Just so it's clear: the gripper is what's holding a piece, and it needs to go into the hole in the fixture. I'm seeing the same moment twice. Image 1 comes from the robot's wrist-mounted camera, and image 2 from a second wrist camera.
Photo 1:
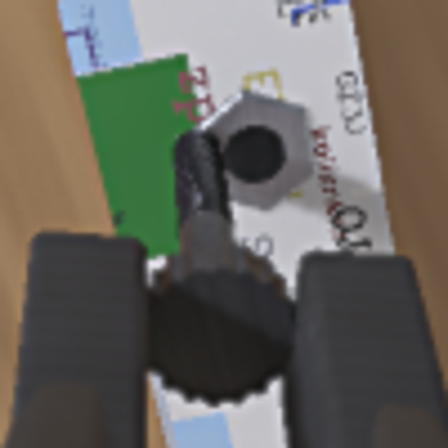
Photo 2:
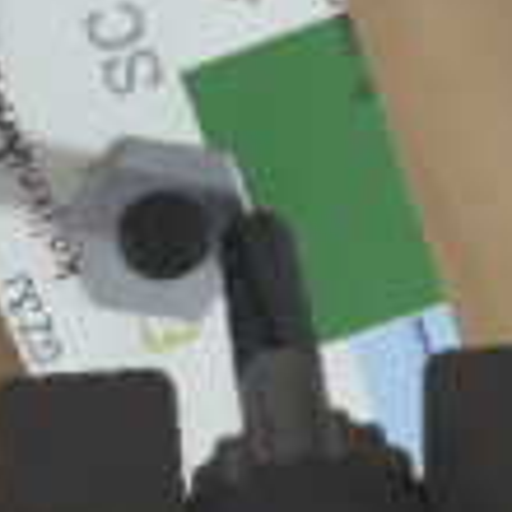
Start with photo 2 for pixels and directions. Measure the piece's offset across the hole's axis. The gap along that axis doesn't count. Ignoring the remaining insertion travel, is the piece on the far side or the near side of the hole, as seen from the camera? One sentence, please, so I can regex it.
It is on the far side.
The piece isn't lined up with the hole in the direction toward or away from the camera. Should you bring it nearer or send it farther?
Nearer
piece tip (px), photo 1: (197, 151)
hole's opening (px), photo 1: (254, 154)
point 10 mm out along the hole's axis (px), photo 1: (262, 194)
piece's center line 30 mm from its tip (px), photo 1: (212, 286)
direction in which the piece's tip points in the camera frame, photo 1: [0.02, -0.38, 0.93]
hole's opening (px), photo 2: (163, 236)
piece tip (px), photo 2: (256, 244)
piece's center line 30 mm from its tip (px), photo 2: (296, 474)
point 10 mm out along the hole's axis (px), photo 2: (168, 301)
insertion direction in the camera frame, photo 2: [-0.01, -0.49, 0.87]
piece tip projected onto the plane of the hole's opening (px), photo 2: (255, 236)
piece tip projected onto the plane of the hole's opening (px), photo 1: (196, 146)
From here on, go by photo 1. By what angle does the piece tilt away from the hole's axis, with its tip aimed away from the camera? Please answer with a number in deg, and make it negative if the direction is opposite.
0
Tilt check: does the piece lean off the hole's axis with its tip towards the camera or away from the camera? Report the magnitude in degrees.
0 degrees
